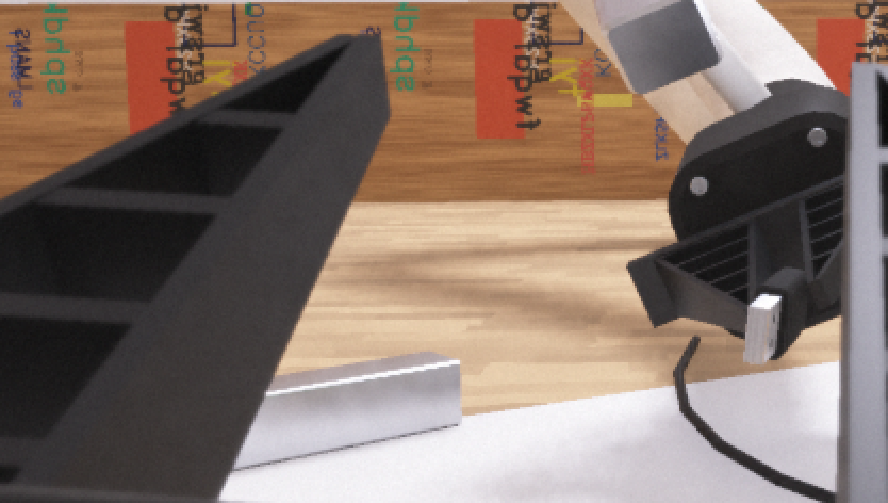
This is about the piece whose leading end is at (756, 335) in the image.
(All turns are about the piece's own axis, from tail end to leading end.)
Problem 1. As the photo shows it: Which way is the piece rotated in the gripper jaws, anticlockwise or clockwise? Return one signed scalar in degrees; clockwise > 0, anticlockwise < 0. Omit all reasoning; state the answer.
30
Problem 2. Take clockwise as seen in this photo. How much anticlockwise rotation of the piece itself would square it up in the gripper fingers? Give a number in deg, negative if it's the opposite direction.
30
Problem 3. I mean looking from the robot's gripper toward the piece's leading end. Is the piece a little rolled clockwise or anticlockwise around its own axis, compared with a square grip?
Anticlockwise
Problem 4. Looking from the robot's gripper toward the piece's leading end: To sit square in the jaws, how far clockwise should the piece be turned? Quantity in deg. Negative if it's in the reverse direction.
30
